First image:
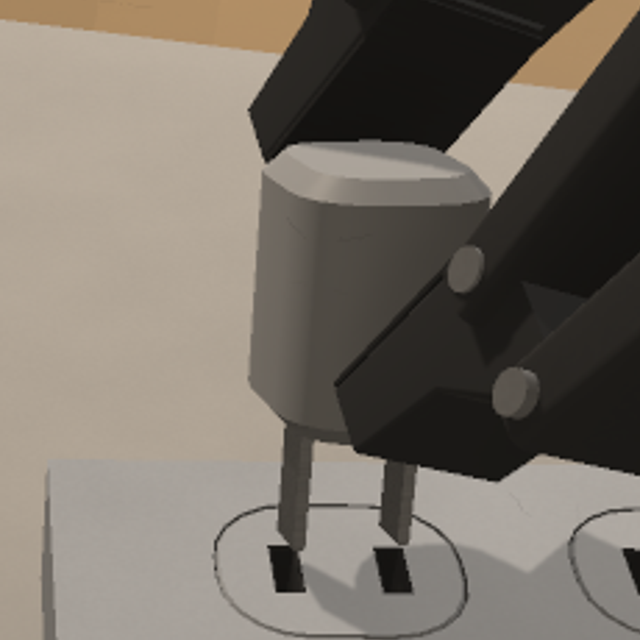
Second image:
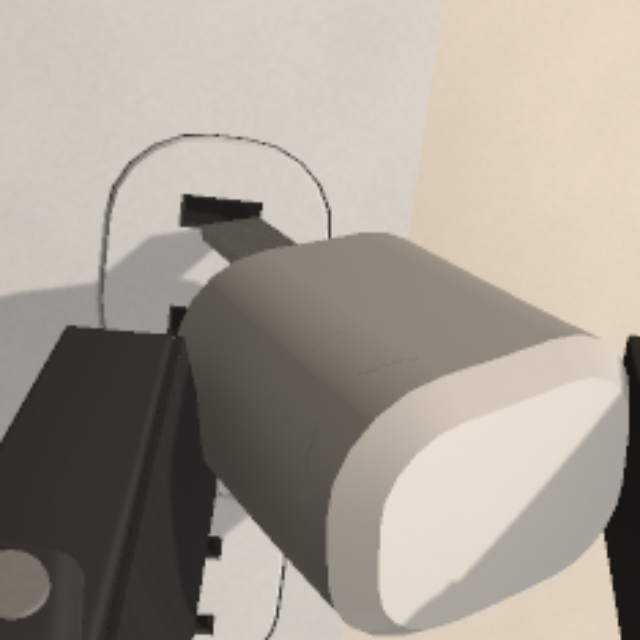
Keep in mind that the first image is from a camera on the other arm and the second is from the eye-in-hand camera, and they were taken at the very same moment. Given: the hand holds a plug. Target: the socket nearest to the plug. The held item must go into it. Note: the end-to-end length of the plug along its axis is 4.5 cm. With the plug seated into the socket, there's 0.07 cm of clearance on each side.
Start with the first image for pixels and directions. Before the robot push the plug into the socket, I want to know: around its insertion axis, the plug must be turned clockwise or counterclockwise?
Clockwise
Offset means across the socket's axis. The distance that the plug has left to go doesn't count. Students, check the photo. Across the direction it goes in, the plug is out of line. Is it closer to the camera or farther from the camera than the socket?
Farther
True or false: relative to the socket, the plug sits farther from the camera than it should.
True
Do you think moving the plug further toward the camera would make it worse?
No
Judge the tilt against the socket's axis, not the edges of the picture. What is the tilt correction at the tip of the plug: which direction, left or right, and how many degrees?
Left, 5°
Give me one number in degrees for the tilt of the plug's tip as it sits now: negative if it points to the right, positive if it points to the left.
-5°
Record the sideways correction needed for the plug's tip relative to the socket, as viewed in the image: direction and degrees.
Left, 5°
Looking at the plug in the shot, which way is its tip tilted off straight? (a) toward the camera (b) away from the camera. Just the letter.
a
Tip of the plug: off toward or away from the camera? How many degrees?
Toward, 19°
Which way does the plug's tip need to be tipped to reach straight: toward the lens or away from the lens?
Away from the lens, by 19°.
